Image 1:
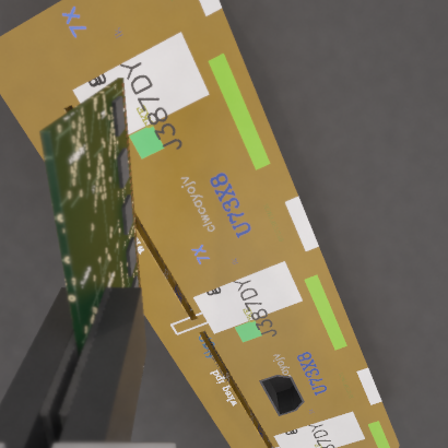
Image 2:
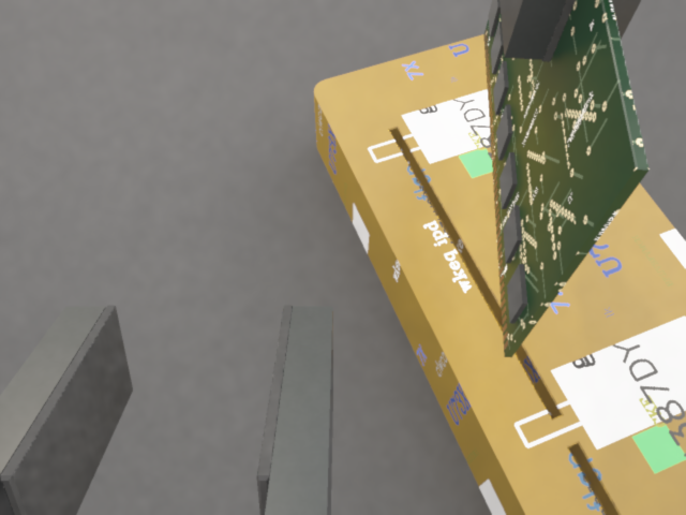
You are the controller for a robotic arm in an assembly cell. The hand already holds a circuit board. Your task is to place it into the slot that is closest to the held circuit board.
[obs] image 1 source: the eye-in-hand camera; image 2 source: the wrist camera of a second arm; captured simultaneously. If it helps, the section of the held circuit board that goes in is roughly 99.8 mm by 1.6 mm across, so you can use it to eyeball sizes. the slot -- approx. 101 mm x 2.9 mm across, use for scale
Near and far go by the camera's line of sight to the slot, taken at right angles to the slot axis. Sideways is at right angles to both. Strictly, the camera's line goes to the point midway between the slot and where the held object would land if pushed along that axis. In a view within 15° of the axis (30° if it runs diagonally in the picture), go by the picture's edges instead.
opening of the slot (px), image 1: (138, 226)
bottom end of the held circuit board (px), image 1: (134, 235)
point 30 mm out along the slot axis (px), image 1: (125, 262)
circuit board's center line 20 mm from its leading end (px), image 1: (124, 265)
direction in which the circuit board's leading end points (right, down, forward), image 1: [0.01, -0.47, 0.88]
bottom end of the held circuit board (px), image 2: (495, 172)
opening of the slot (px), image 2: (464, 253)
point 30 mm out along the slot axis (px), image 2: (486, 192)
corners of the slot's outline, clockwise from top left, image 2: (391, 132), (399, 130), (559, 409), (549, 413)
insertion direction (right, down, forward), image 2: [0.00, 0.49, 0.87]
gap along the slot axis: 27.3 mm
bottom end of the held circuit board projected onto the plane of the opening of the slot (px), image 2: (475, 228)
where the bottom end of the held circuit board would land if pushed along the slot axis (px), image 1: (145, 205)
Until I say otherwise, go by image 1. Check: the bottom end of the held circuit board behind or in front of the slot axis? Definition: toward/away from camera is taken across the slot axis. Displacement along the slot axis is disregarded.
in front
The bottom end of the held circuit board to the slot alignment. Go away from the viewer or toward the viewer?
away
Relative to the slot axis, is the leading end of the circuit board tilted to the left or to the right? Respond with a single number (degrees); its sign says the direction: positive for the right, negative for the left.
-1
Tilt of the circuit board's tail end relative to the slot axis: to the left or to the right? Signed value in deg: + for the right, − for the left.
+1
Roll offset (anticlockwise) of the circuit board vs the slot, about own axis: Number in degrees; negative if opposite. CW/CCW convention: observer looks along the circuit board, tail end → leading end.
-25
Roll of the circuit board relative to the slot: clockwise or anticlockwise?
clockwise
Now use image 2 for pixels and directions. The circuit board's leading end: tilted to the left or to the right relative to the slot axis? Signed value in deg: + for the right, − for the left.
0
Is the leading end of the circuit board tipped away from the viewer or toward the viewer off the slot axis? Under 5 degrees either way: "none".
none
